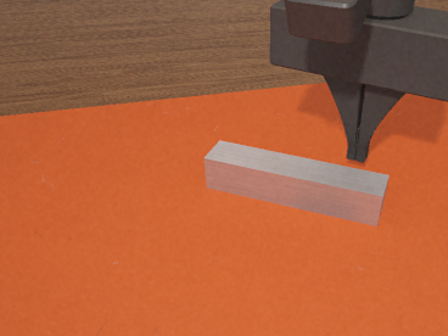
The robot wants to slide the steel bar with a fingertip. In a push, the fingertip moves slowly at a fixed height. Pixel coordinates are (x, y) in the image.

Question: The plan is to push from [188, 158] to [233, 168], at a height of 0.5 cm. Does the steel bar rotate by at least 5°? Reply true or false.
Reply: false
